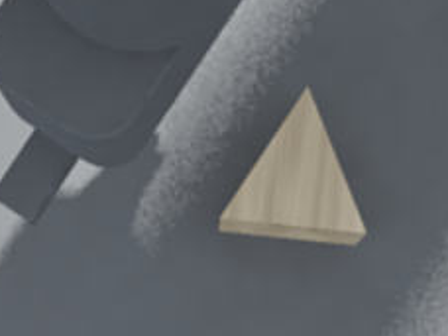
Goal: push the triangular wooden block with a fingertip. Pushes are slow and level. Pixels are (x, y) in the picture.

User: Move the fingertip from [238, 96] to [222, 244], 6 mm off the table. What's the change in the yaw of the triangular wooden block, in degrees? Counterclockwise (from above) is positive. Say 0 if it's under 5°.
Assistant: 19
